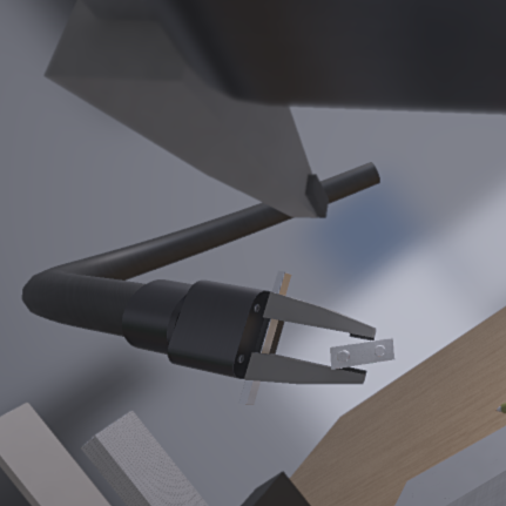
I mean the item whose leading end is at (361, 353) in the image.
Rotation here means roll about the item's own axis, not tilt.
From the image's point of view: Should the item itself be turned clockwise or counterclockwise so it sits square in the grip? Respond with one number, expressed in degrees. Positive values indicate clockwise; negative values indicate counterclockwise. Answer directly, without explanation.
18
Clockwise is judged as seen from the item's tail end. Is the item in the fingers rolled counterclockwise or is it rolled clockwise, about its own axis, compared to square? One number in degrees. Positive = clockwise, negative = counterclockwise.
18
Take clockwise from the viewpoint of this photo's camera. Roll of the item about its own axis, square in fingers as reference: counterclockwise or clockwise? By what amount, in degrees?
counterclockwise, 18°
